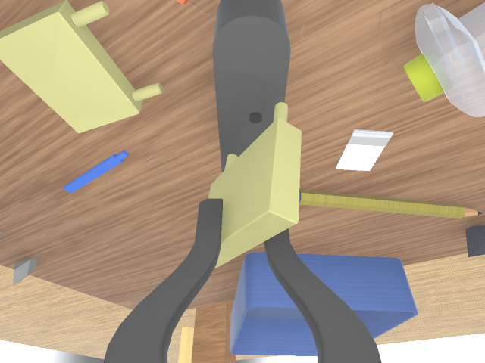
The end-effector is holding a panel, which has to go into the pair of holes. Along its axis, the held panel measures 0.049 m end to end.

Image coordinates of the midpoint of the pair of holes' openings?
(254, 148)
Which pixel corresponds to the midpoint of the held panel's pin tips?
(254, 133)
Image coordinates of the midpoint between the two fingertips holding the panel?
(242, 201)
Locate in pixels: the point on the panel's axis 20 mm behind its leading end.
(248, 172)
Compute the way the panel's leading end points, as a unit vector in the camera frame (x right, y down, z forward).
[0.13, -0.80, 0.58]
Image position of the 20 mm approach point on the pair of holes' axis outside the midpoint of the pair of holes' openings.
(255, 184)
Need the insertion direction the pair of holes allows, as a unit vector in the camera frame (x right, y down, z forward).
[0.00, -0.79, 0.61]
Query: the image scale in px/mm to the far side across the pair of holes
1.6
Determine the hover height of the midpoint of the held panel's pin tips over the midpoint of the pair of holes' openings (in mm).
4.6
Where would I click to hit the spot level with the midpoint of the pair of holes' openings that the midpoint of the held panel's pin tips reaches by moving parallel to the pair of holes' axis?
(254, 126)
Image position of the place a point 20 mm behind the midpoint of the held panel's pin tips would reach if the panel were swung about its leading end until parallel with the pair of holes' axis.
(256, 172)
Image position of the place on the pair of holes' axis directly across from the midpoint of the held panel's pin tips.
(254, 156)
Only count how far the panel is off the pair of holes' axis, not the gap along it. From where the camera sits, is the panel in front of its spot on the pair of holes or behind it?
in front
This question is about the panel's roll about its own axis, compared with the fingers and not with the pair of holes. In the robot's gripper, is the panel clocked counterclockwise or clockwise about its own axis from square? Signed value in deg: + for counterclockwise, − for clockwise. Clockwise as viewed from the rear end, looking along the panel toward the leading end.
-31.2
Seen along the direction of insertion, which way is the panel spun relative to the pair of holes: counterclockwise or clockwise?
It's spun clockwise.
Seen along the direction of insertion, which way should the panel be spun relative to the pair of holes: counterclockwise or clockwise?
It should be spun counterclockwise.
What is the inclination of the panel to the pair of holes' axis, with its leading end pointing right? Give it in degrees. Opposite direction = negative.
+7.7
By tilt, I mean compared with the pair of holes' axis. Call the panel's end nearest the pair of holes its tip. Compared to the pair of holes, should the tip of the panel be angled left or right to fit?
Left.
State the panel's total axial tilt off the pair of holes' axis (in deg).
7.8
